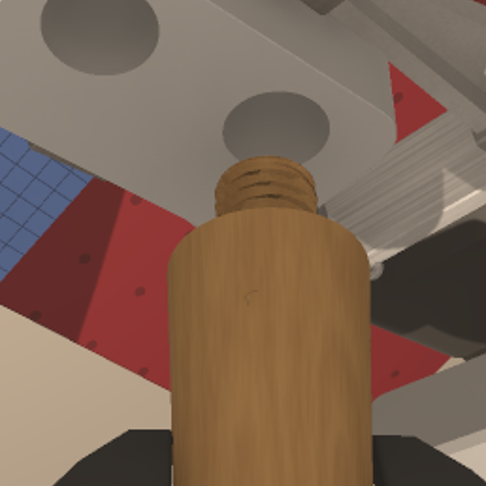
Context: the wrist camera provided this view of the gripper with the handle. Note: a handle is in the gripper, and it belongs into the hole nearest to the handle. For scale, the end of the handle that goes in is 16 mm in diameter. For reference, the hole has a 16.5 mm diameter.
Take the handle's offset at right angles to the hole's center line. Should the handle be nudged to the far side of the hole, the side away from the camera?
No
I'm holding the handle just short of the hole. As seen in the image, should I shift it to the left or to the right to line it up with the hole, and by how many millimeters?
To the right, 2 mm
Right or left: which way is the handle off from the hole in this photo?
It's off to the left.
